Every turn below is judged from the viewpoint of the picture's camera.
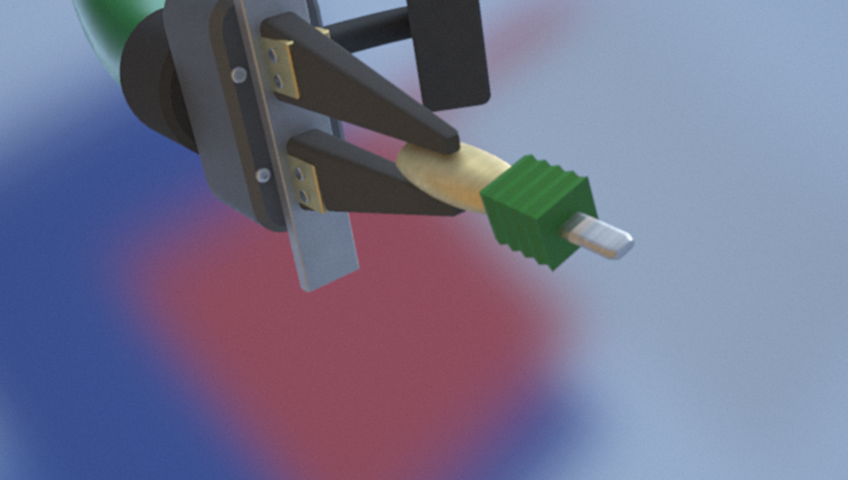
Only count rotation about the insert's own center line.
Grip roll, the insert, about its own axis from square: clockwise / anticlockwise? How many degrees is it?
15° anticlockwise
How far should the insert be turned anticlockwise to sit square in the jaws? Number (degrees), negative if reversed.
-15
